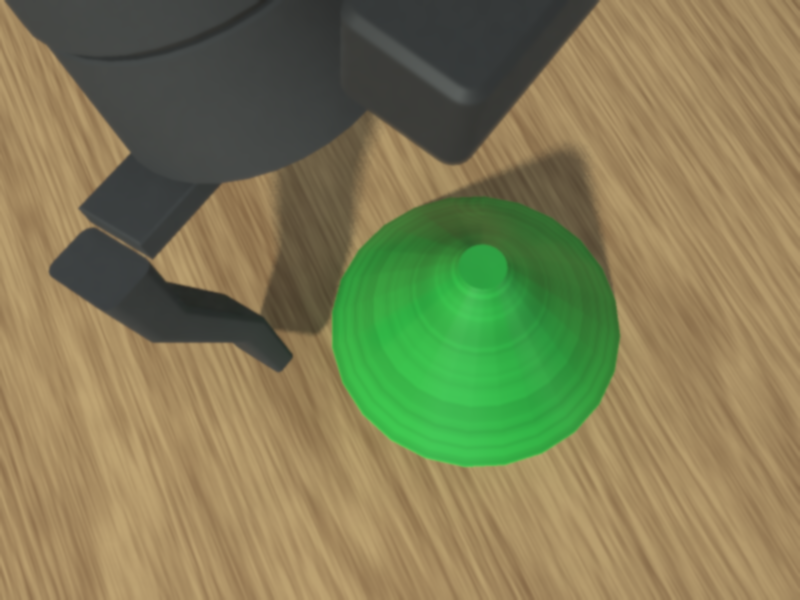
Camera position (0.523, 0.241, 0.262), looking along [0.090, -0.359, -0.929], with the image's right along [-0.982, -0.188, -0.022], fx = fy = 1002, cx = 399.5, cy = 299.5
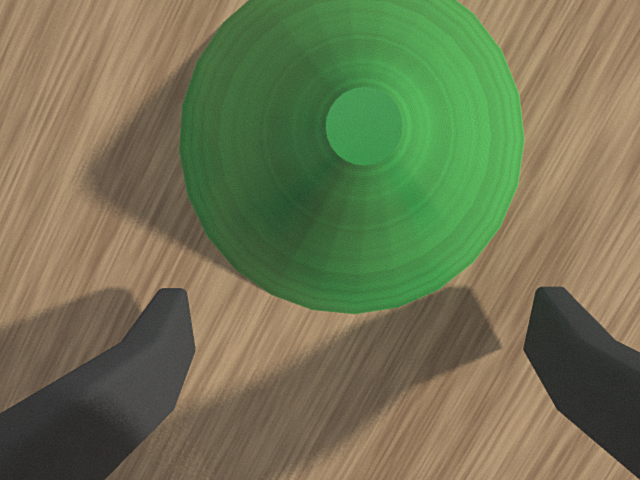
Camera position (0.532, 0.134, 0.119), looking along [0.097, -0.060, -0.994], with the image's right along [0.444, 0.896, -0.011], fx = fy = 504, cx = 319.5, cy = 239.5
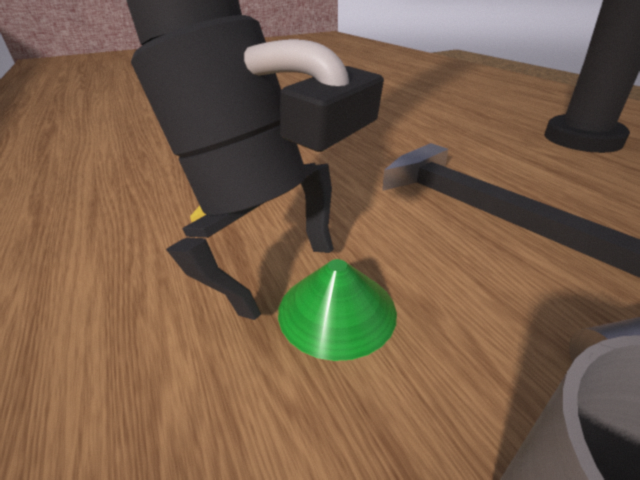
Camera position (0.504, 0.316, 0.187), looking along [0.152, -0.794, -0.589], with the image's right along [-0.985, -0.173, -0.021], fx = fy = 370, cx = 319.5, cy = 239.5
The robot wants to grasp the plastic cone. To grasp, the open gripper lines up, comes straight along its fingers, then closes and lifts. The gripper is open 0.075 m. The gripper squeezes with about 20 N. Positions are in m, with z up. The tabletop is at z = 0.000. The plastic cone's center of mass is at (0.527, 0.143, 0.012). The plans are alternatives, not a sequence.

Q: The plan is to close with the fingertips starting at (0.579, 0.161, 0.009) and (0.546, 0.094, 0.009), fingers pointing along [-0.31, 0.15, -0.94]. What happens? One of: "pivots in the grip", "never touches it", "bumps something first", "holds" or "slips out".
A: never touches it

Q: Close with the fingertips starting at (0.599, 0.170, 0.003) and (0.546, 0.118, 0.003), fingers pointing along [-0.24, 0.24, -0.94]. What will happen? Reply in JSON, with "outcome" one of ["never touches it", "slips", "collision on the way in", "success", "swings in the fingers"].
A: {"outcome": "collision on the way in"}
